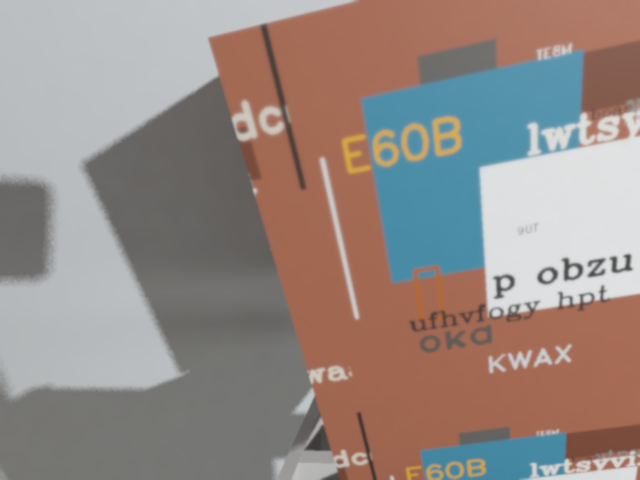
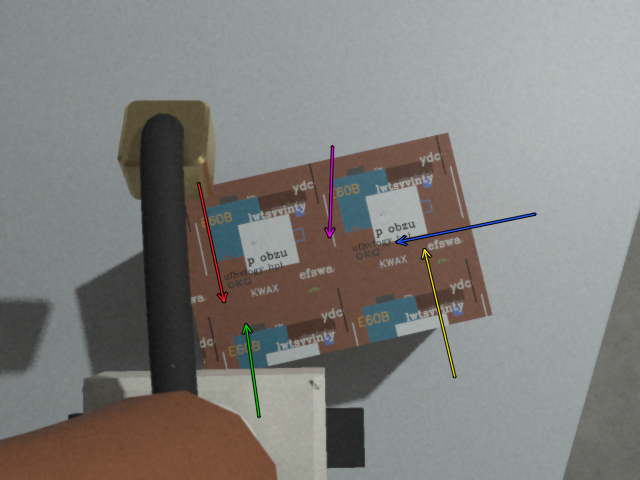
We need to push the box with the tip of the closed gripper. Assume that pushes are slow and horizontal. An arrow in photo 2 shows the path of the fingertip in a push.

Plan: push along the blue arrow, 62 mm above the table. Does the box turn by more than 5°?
No.
